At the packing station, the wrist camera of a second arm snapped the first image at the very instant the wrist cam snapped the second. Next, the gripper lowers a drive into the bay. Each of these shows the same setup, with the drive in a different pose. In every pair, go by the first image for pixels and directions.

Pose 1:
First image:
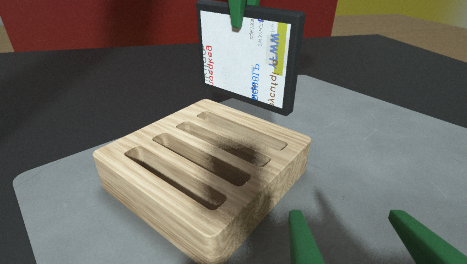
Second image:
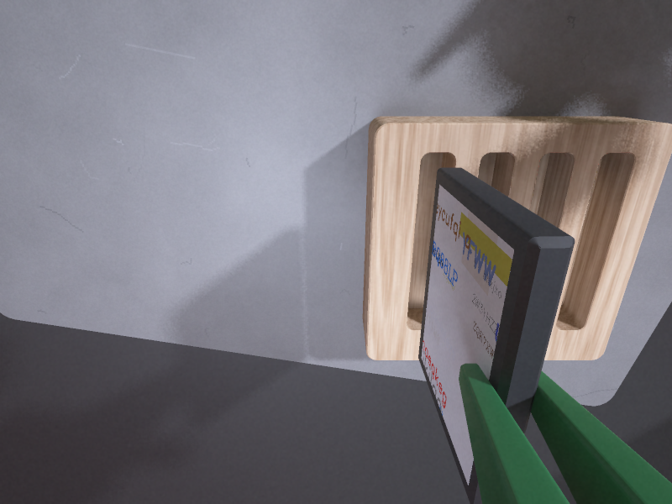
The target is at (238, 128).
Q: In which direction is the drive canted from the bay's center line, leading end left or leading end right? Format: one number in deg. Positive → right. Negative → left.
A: 1
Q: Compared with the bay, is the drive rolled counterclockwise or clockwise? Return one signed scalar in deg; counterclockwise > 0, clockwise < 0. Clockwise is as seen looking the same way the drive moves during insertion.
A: 0
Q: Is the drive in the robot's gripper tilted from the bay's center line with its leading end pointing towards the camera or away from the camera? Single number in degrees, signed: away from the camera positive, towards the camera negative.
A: 2
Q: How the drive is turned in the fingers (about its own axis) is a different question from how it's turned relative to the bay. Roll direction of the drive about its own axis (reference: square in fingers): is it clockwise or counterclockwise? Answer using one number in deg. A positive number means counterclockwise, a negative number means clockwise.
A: 0
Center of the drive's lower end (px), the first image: (243, 99)
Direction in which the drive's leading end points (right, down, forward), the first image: [0.00, 0.83, 0.55]

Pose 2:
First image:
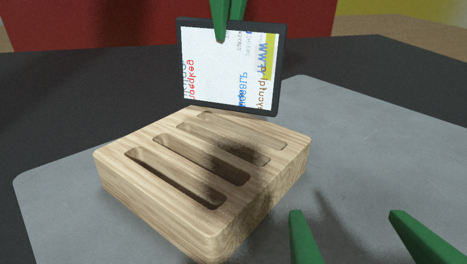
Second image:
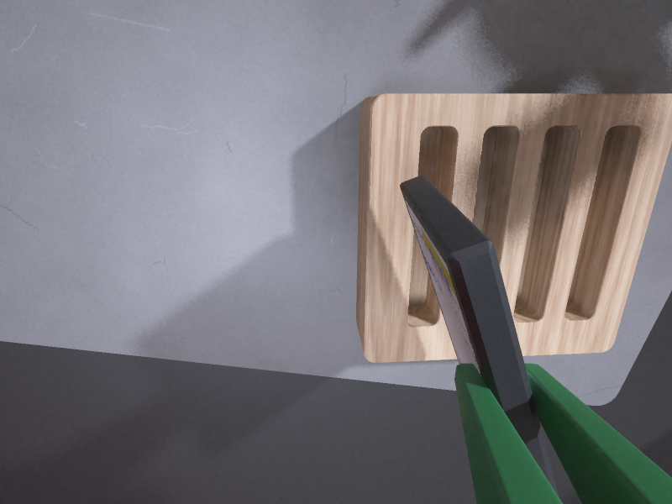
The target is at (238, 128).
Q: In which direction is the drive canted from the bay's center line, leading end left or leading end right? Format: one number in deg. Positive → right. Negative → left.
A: -1
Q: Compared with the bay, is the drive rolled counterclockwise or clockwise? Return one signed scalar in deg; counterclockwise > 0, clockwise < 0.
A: 21
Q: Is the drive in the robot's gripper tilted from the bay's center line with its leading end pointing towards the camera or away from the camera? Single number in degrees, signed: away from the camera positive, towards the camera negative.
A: -4
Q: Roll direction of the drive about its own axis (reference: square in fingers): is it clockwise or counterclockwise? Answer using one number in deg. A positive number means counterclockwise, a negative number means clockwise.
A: 21
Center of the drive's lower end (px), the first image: (227, 108)
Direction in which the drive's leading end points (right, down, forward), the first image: [-0.04, 0.89, 0.46]
